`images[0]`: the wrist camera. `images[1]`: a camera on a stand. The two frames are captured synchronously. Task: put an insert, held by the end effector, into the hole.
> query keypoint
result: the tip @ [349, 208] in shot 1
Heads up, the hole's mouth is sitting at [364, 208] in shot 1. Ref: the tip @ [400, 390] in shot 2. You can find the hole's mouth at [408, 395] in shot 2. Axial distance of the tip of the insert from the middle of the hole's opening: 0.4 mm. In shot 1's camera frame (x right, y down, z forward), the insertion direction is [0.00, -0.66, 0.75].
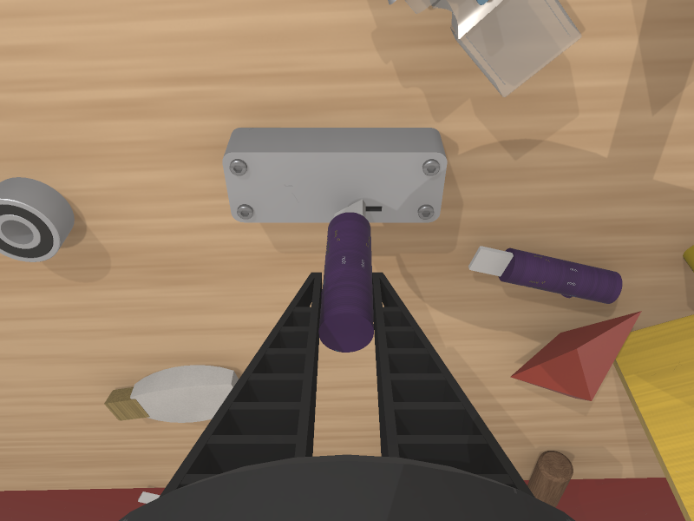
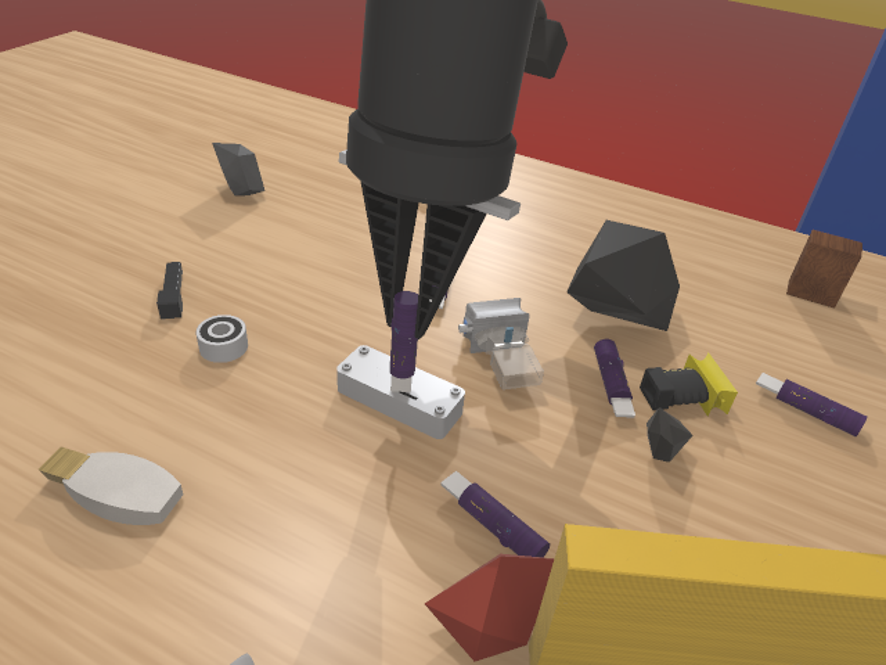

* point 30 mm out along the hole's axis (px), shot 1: [366, 262]
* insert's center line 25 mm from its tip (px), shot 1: [348, 247]
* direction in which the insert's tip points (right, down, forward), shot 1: [0.02, -0.59, 0.81]
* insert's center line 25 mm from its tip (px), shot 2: [403, 357]
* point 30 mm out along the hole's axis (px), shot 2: [409, 357]
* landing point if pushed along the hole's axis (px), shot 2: [400, 391]
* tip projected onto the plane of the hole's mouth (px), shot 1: [349, 207]
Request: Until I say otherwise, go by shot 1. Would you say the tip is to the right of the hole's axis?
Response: no
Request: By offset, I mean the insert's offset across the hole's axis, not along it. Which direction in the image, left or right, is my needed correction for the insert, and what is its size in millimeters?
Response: Right, 6 mm
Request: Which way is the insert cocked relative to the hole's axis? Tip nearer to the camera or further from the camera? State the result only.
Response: further
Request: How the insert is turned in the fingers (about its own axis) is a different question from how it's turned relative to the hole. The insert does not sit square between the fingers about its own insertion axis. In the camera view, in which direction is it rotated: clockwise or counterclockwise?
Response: Counterclockwise
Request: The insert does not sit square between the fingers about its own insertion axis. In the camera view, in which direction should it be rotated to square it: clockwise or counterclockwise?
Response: Clockwise
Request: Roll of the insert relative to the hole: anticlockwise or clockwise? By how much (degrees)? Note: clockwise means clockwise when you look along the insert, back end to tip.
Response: 32° anticlockwise
